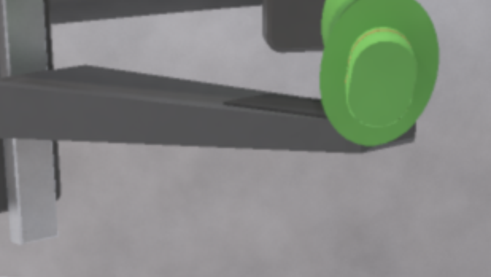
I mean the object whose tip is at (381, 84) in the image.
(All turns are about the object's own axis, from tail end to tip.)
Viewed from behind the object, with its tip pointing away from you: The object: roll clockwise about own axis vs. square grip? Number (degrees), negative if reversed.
-8
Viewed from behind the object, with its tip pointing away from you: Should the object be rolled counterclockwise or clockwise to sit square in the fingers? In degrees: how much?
Clockwise, 8°
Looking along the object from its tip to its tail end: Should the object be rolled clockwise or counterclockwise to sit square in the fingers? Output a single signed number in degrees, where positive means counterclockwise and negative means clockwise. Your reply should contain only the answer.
+8
